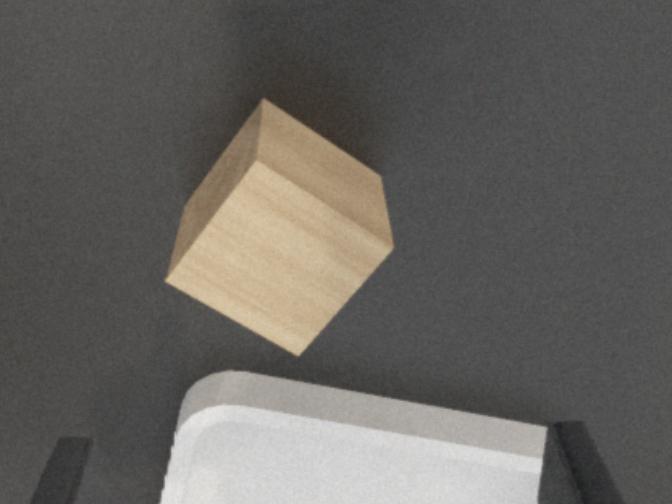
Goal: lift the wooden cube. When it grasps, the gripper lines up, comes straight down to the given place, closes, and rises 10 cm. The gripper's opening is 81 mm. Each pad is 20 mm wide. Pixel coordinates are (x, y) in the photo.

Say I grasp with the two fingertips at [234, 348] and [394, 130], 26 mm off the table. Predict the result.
It's held firmly, and lifts cleanly.
